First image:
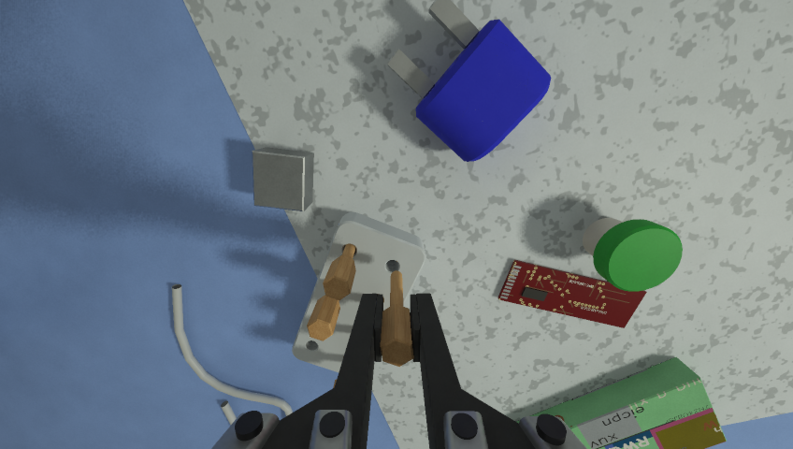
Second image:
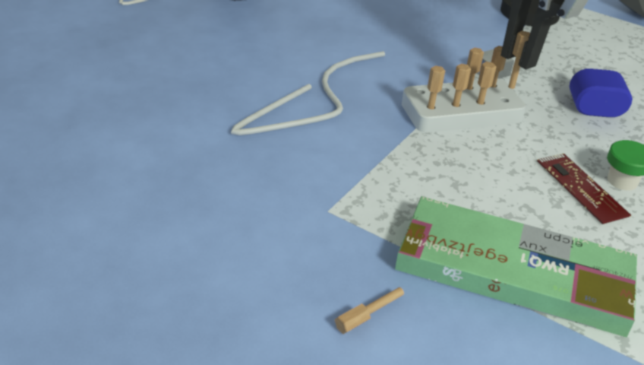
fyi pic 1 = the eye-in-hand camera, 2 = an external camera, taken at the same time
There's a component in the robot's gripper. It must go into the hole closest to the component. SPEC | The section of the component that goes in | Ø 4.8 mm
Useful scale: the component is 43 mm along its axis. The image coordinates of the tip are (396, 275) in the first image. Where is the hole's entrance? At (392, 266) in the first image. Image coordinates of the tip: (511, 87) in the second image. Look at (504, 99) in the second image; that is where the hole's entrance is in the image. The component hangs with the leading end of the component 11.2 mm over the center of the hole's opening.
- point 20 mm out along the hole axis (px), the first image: (391, 291)
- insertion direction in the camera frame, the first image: [0.03, -0.33, 0.95]
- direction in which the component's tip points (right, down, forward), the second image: [-0.08, 0.79, 0.61]
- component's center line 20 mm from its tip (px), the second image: (517, 62)
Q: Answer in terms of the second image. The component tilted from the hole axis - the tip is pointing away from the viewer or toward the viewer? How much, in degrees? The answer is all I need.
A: 0 degrees
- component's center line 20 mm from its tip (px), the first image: (396, 304)
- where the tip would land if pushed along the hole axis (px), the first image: (396, 263)
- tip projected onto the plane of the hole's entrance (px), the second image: (508, 100)
